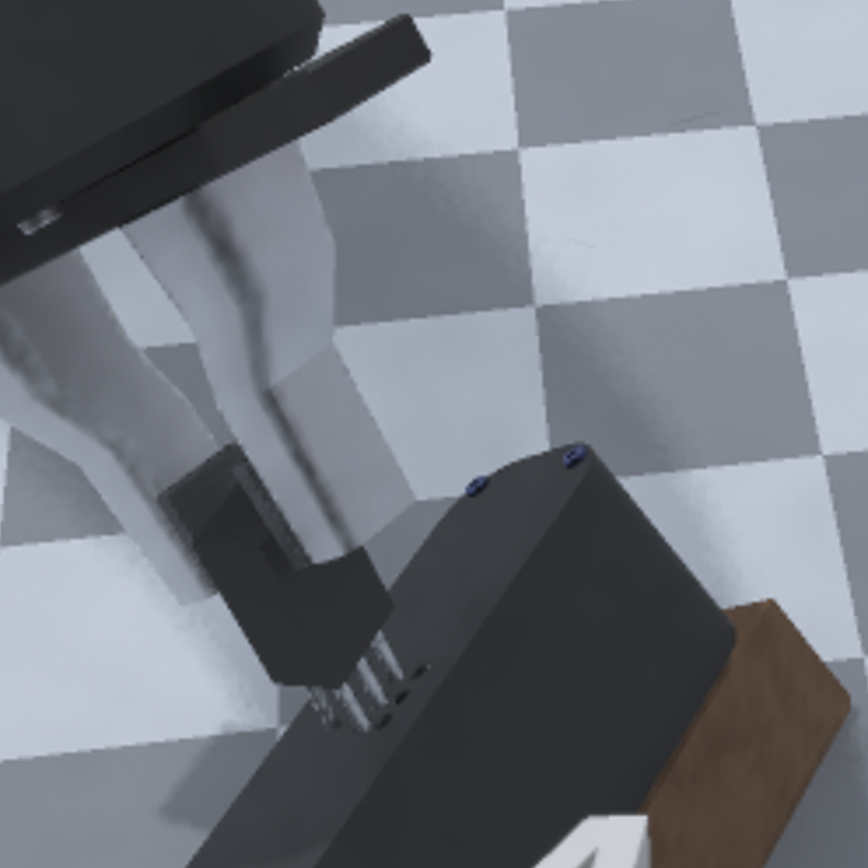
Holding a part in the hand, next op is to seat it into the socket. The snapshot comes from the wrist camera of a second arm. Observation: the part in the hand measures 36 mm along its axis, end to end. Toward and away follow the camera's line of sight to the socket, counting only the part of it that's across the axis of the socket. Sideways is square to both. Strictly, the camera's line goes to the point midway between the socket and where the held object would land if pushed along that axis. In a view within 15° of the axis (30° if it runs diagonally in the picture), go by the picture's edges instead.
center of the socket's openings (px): (390, 698)
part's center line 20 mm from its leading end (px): (307, 596)
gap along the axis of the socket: 5.3 mm
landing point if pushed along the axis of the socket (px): (390, 726)
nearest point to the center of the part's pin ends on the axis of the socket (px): (366, 673)
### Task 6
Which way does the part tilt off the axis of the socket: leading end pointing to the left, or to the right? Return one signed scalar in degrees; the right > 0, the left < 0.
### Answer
-11
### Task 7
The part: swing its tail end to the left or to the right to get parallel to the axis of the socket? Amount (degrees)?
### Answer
11° left
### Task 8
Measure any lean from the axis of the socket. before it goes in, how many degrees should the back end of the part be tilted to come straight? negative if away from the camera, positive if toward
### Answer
-17°
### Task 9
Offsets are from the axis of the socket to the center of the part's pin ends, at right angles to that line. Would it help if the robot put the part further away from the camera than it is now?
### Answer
Yes
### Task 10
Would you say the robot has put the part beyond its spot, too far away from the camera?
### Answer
No
